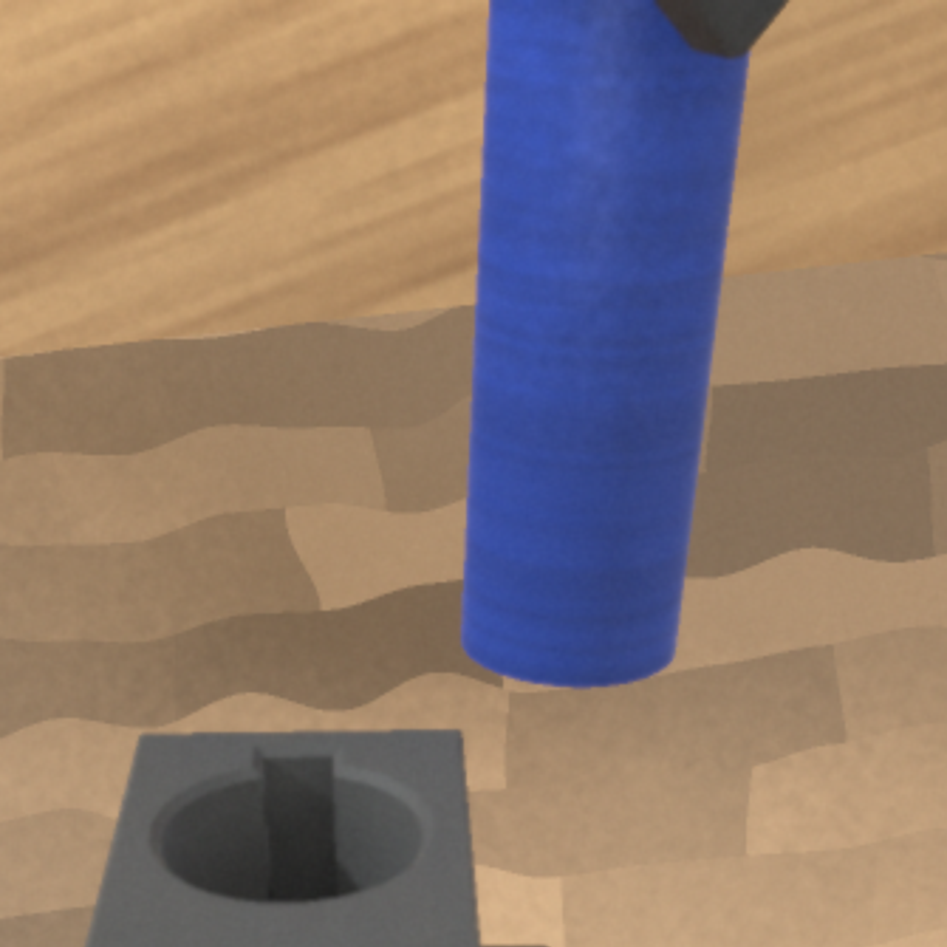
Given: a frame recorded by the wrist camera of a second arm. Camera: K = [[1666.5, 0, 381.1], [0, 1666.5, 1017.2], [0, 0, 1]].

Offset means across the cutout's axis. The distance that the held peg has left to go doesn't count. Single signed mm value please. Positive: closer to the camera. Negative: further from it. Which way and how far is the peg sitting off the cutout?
-26
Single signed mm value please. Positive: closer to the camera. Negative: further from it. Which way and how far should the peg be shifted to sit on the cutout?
26
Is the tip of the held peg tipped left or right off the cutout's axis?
Left
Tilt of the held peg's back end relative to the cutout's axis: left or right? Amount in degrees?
Right, 2°
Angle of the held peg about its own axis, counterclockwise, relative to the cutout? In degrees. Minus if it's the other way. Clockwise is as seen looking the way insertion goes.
17
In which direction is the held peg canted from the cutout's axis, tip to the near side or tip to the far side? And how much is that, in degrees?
Near side, 1°
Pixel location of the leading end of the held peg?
(567, 642)
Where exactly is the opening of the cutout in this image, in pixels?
(291, 827)
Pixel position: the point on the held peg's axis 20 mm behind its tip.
(590, 367)
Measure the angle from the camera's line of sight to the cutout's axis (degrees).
60°
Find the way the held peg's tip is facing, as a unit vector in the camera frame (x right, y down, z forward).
[-0.01, 0.81, 0.58]
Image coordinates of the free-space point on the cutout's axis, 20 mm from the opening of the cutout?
(275, 520)
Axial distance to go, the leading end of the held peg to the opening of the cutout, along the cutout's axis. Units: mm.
1 mm
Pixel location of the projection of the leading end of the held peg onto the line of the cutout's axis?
(290, 809)
